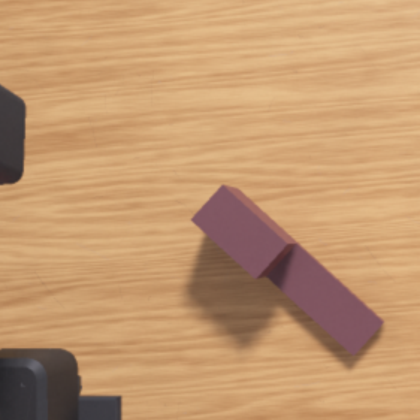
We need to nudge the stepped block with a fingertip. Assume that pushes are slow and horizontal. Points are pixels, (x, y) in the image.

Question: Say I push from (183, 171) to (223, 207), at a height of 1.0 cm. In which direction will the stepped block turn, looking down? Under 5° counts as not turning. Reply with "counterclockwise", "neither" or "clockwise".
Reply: neither
